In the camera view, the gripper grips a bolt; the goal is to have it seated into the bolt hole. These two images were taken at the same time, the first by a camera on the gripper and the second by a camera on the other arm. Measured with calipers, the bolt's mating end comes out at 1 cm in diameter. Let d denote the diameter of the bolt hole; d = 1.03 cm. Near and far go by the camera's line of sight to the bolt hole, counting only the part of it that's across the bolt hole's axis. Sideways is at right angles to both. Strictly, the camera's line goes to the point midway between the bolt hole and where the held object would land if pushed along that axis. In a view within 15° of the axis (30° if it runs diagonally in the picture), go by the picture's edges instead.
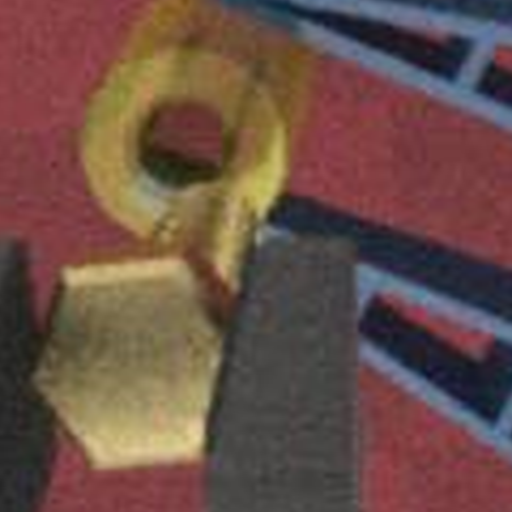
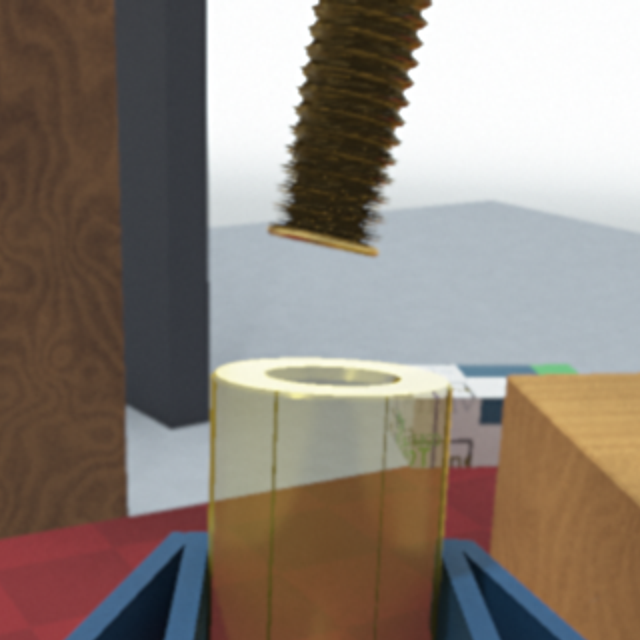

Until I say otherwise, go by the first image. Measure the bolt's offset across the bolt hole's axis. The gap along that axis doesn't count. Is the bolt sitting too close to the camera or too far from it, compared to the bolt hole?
Too far
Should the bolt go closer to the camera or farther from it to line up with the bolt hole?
Closer
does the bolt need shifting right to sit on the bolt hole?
no
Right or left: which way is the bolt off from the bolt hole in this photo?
It's off to the right.
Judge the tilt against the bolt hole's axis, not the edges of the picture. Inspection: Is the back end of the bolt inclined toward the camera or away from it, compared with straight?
The back end is inclined 10° toward the camera.
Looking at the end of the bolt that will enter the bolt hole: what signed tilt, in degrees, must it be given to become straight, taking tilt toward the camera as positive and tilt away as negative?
10°
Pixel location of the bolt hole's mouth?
(183, 151)
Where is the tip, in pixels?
(212, 229)
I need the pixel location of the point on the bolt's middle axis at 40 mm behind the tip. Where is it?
(151, 336)
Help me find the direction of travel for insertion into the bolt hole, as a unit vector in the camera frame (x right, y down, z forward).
[-0.03, -0.43, 0.90]
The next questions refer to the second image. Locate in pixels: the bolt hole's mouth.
(332, 375)
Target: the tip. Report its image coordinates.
(322, 245)
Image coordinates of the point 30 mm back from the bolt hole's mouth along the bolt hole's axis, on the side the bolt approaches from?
(347, 26)
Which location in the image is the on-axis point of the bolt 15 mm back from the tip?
(360, 64)
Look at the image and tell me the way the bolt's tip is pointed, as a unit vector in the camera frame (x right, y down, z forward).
[-0.21, 0.96, 0.16]
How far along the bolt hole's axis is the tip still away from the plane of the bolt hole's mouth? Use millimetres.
11.8 mm
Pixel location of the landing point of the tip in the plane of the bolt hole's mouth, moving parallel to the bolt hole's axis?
(316, 384)
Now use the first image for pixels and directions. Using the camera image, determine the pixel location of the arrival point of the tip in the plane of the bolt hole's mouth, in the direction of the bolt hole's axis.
(227, 186)
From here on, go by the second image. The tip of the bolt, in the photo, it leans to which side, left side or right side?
left
